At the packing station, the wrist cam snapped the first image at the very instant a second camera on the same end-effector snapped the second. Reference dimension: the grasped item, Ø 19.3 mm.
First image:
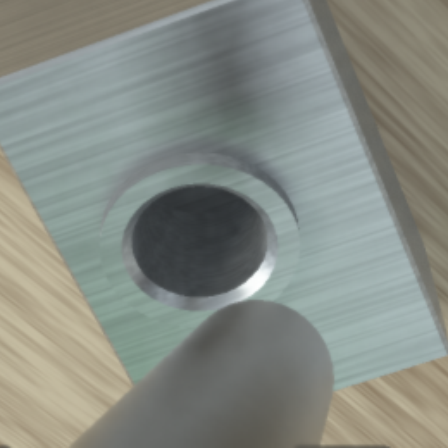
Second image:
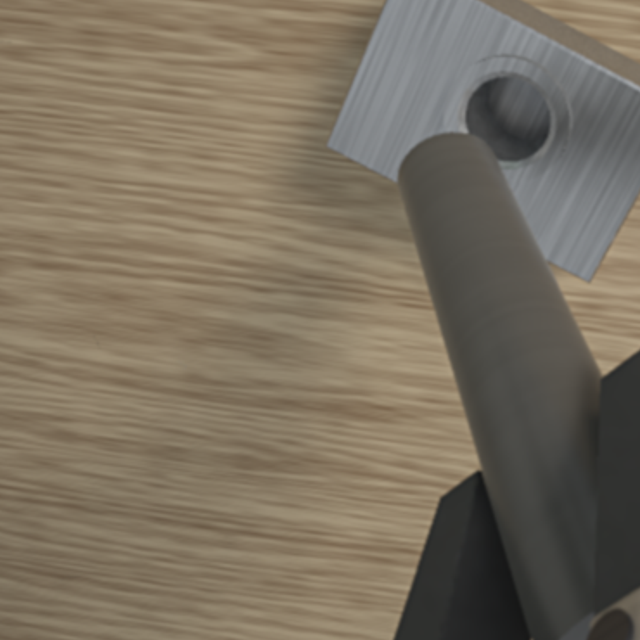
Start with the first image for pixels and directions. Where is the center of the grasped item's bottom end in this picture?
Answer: (256, 377)

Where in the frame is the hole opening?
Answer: (199, 248)

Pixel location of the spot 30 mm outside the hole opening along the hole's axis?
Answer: (201, 396)

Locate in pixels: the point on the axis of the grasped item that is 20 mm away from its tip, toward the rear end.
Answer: (238, 408)

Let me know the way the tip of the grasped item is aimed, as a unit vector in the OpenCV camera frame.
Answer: [0.11, 0.08, 0.99]

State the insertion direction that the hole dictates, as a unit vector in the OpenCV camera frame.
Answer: [-0.03, -0.46, 0.89]

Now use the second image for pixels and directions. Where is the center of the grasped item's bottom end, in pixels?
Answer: (448, 175)

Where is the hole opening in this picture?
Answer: (506, 121)

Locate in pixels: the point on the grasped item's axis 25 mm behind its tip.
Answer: (480, 255)

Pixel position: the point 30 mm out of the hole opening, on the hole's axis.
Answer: (469, 156)

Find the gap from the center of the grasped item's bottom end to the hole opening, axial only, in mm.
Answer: 27.1

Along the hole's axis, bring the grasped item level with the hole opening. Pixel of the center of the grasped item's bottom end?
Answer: (484, 141)

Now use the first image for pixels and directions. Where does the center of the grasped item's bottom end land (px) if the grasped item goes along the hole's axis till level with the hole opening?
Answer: (248, 247)

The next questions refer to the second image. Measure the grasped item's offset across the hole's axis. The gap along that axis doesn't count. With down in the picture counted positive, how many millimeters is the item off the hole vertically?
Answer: 4.7 mm

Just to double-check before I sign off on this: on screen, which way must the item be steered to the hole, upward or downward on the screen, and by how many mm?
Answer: Upward, 4.7 mm

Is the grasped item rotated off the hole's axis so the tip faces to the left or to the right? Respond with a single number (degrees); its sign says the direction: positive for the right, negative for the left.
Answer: -27

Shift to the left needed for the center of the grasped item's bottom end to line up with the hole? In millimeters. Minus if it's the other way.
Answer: -5.1

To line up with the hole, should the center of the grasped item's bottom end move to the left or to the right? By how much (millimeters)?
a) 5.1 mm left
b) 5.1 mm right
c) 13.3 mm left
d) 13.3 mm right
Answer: b

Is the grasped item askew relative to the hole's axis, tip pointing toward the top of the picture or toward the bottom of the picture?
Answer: Up

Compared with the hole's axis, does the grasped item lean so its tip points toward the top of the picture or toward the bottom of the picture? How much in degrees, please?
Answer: 18° up
